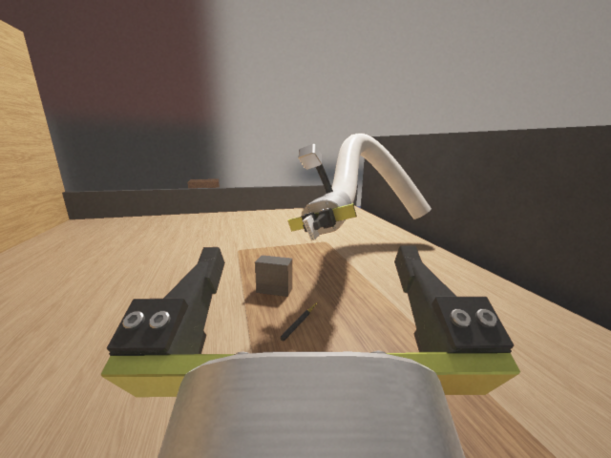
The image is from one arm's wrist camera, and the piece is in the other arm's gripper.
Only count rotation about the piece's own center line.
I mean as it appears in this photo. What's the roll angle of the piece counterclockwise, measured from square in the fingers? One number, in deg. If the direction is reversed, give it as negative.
5
